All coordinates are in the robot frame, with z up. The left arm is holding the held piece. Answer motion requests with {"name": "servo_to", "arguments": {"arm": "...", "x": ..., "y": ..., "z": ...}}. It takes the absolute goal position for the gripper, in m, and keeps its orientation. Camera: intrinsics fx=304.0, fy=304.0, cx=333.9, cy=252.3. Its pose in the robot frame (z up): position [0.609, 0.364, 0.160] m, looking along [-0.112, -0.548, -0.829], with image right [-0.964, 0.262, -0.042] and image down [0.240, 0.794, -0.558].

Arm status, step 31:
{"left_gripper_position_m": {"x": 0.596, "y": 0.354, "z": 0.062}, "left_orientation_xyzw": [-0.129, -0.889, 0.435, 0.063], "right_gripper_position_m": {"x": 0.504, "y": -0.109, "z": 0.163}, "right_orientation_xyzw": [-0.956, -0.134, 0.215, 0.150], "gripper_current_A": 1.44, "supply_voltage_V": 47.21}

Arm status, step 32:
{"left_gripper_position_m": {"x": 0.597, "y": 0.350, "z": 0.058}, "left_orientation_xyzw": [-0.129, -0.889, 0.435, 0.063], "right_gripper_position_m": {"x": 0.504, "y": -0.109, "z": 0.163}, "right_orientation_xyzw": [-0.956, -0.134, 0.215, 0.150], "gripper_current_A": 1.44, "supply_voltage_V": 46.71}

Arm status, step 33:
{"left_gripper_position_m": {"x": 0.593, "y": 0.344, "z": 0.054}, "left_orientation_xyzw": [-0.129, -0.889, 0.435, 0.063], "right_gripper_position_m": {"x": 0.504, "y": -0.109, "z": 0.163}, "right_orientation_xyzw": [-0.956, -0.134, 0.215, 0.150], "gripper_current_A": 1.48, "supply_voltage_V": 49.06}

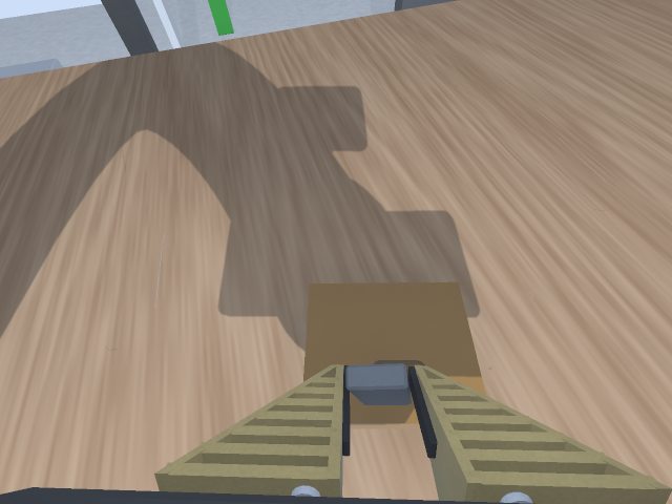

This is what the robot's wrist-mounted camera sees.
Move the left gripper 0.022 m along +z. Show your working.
Now at {"x": 0.593, "y": 0.344, "z": 0.054}
Move by {"x": 0.000, "y": 0.000, "z": 0.022}
x: 0.593 + 0.000 = 0.593
y: 0.344 + 0.000 = 0.344
z: 0.054 + 0.022 = 0.076
So: {"name": "servo_to", "arguments": {"arm": "left", "x": 0.593, "y": 0.344, "z": 0.076}}

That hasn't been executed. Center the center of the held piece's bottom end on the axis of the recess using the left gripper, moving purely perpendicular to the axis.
{"name": "servo_to", "arguments": {"arm": "left", "x": 0.584, "y": 0.337, "z": 0.054}}

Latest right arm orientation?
[-0.956, -0.134, 0.215, 0.150]
